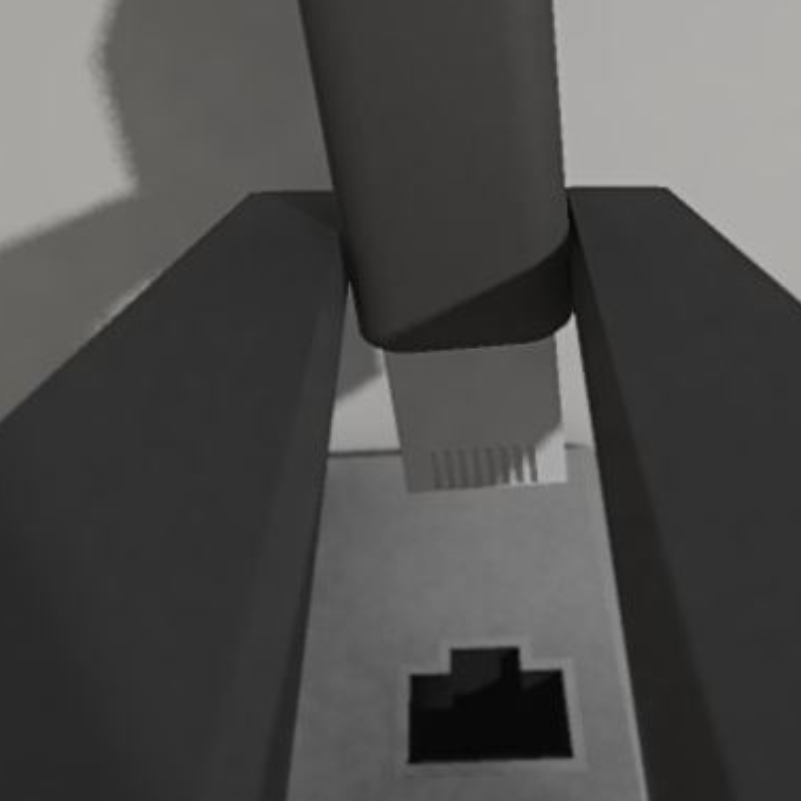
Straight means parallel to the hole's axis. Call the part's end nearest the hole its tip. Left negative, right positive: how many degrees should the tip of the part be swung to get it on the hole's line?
-4°
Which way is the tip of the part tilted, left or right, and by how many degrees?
Right, 4 degrees
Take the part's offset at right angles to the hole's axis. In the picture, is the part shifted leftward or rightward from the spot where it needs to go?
It's shifted rightward.
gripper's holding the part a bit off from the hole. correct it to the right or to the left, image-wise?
to the left
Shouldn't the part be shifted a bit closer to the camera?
Yes
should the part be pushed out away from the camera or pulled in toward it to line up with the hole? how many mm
pulled in toward the camera, 7.8 mm
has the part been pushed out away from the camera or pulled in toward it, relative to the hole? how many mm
pushed out away from the camera, 7.8 mm
